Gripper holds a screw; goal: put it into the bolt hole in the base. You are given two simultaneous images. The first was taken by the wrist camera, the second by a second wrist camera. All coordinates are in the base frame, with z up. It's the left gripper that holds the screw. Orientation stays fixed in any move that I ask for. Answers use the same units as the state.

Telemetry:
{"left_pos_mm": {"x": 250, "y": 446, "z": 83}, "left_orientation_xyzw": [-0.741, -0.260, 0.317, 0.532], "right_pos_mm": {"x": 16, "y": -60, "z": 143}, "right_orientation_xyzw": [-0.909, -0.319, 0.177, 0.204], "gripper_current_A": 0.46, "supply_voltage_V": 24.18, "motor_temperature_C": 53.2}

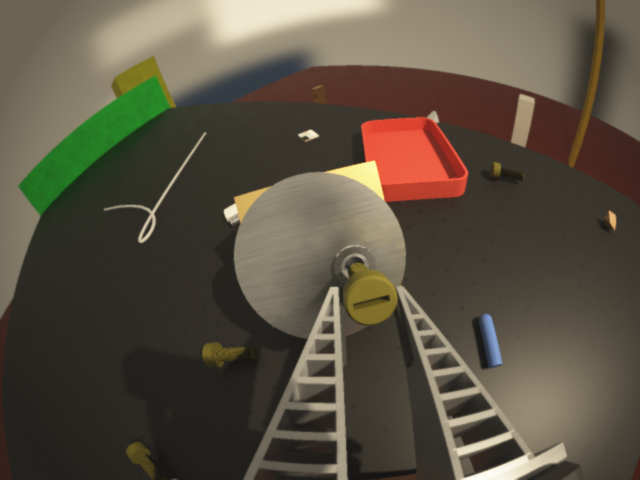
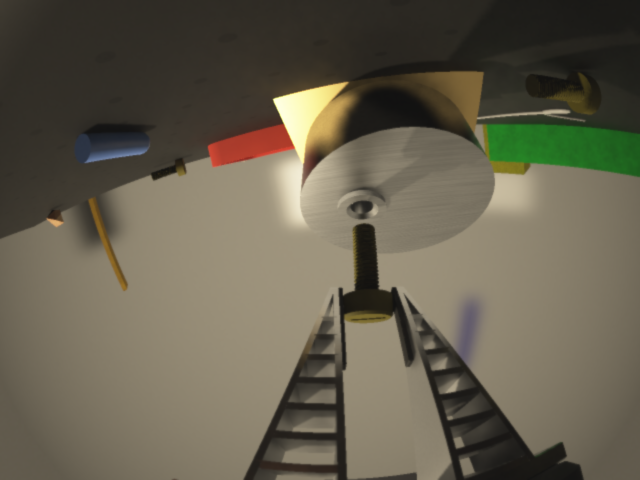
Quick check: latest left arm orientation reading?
[-0.741, -0.260, 0.317, 0.532]
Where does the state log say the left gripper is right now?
{"x": 250, "y": 446, "z": 83}
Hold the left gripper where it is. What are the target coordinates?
{"x": 250, "y": 446, "z": 83}
